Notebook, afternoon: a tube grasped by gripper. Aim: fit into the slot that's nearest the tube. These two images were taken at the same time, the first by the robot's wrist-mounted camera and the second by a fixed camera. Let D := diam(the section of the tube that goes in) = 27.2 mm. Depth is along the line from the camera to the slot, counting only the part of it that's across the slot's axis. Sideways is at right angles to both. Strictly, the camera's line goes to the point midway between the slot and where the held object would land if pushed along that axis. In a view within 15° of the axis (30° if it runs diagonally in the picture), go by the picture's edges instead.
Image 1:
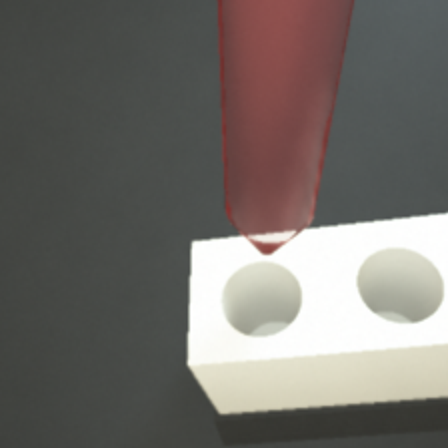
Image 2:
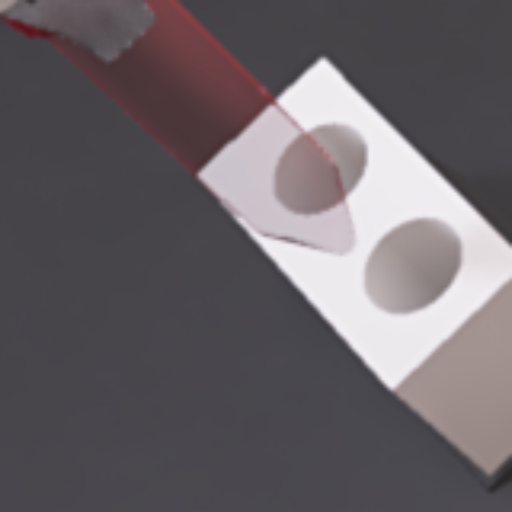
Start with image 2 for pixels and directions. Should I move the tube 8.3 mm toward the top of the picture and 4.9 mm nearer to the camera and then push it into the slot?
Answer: No. Swing the tube's back end 9° nearer to the camera, pivoting on its tip. Then make that move, and slide it straight in.
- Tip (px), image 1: (266, 247)
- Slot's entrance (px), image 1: (261, 297)
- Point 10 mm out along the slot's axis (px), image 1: (257, 284)
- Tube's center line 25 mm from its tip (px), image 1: (269, 203)
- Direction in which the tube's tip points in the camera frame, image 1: [0.00, 0.64, 0.76]
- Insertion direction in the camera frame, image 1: [0.15, 0.63, 0.76]
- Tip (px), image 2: (346, 245)
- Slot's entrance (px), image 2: (412, 265)
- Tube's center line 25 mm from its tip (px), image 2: (291, 192)
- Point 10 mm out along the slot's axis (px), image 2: (395, 248)
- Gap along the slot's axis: 19.0 mm
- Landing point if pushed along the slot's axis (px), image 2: (380, 277)
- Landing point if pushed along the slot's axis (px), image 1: (272, 274)
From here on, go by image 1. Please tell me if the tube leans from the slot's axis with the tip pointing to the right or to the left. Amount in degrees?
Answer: Left, 9°
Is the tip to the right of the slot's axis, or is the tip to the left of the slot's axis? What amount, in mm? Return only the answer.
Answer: Right, 5.8 mm
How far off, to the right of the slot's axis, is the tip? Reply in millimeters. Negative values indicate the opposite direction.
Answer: 5.8
